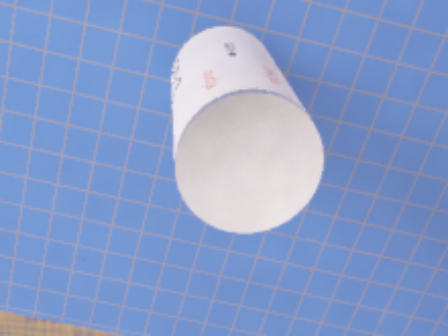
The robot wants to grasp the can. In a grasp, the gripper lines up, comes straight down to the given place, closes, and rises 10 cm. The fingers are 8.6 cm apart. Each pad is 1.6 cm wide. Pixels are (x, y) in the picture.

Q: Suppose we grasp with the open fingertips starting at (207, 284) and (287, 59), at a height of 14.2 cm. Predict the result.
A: The fingers miss it, and close on air.
